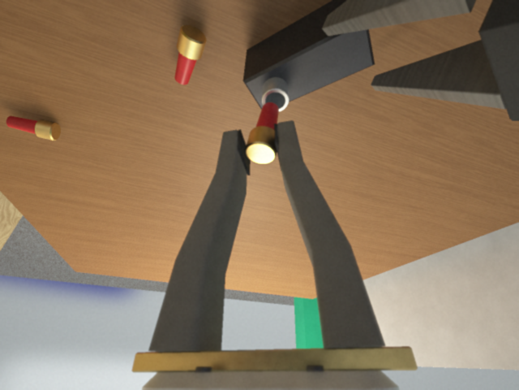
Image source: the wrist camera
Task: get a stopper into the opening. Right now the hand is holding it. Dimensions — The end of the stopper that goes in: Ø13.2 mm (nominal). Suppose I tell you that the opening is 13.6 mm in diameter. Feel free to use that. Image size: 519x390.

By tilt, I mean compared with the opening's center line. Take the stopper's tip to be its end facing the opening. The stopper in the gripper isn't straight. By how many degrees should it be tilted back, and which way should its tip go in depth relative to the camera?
2°, tip away from the camera
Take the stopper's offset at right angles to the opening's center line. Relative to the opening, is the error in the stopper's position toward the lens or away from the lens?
Away from the lens
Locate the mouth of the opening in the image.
(275, 101)
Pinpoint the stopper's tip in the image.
(270, 109)
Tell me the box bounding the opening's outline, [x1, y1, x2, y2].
[265, 92, 285, 109]
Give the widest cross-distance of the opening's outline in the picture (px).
21 px
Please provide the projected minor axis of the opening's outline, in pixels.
18 px
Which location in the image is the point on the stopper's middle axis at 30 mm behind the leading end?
(262, 142)
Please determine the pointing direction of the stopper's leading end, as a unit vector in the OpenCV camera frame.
[0.17, -0.84, 0.51]
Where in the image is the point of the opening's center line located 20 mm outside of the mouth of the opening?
(275, 121)
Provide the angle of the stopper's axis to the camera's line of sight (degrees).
40°
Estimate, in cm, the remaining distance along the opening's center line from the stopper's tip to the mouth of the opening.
0.26 cm
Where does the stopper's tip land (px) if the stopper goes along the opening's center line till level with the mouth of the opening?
(270, 106)
